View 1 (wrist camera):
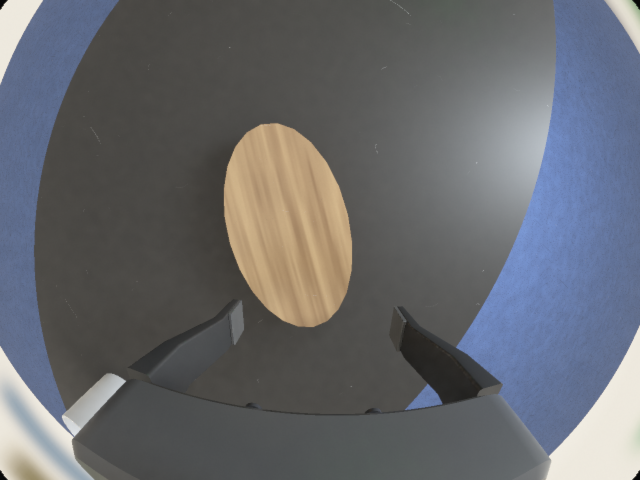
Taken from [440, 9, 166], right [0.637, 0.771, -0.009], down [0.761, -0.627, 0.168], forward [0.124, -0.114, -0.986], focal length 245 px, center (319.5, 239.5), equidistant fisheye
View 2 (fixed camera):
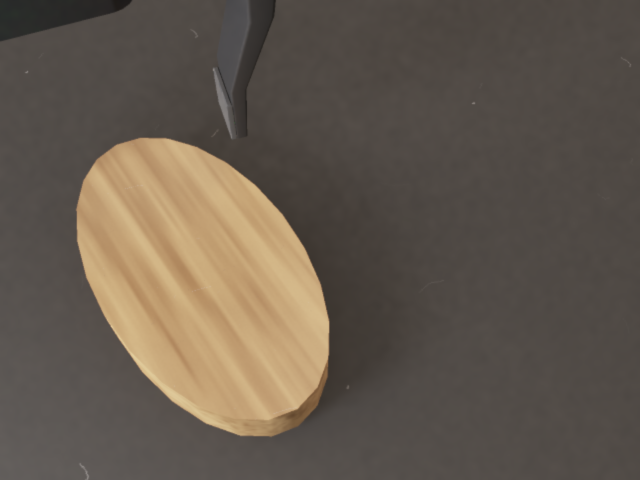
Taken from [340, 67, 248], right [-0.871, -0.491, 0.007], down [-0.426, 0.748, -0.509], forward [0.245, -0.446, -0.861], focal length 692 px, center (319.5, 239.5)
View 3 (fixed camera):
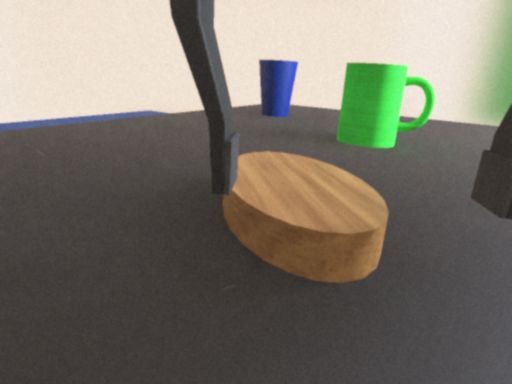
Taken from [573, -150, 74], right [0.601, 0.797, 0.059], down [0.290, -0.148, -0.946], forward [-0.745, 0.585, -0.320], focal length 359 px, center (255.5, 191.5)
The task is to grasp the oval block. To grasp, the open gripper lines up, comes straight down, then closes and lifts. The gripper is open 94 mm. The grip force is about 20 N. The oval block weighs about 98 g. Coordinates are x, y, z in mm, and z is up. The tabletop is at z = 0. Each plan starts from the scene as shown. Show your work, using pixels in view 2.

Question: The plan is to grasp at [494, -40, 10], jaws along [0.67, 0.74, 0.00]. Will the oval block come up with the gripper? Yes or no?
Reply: Open fingertips: [7, 210] and [230, 152]
Their height above the table: 10 mm
Way in: clear.
The fingers overlap it by 10 mm from their tips.
They meet a corner or a slope.
That's too steep for friction to hold.
Answer: No

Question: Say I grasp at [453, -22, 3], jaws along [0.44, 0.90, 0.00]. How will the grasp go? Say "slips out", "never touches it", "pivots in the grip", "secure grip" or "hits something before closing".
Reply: Open fingertips: [71, 326] and [278, 209]
Their height above the table: 3 mm
Way in: clear.
The fingers overlap it by 18 mm from their tips.
Width at the pads: 74 mm
Once gripped, the pads press on it about 5° from head-on.
Weight: about 98 g
Center of mass: [200, 275], 13 mm horizontally from the middle of where it's gripped
The pads can hold that.
Answer: secure grip
